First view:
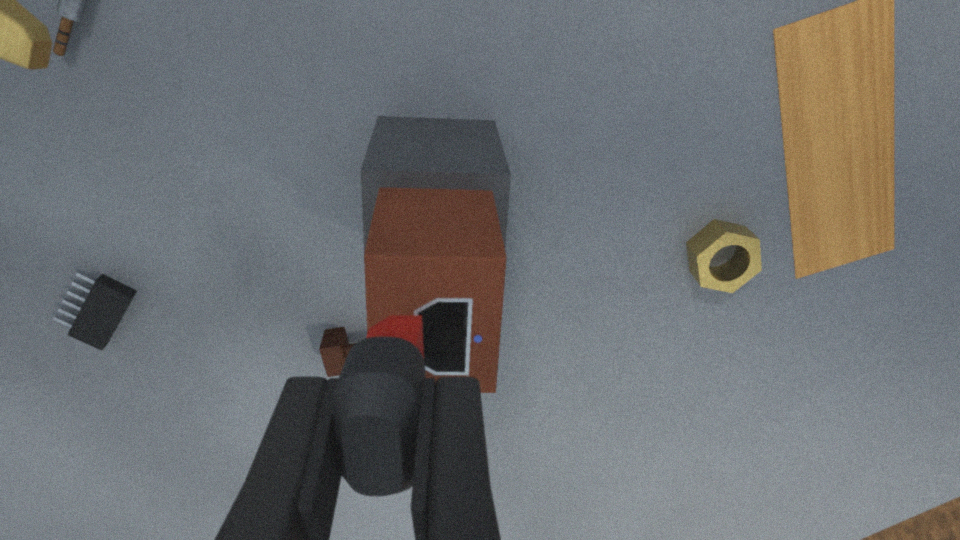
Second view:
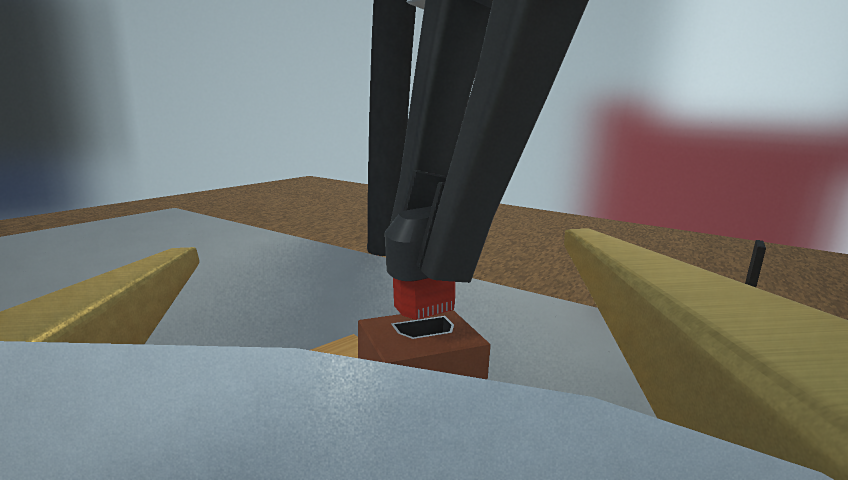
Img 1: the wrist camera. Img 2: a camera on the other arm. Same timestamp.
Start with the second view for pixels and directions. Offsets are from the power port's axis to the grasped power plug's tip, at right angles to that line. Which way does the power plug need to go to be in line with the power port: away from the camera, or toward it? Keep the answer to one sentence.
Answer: It needs to go away from the camera.
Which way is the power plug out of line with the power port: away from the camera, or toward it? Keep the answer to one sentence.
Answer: It is out of line toward the camera.
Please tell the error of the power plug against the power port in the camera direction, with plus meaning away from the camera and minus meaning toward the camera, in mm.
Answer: -11 mm
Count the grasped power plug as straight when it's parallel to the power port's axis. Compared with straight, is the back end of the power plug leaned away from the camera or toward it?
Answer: Toward the camera
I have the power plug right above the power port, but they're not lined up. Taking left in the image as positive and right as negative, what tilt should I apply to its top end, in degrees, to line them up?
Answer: -3.1°
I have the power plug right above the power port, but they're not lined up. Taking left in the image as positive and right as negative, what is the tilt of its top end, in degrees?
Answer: 3.1°
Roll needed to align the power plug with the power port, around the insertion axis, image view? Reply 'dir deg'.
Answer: cw 3.0
